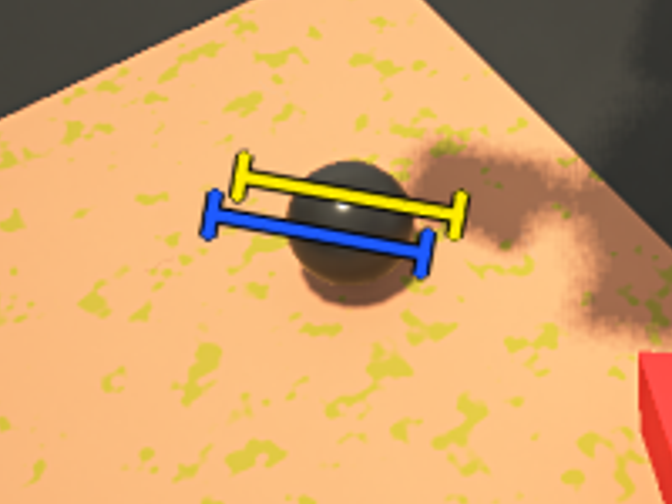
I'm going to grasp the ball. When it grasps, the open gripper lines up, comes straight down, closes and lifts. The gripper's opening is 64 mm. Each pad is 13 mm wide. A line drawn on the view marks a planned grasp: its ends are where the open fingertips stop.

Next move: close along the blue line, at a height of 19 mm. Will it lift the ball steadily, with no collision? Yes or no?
Yes
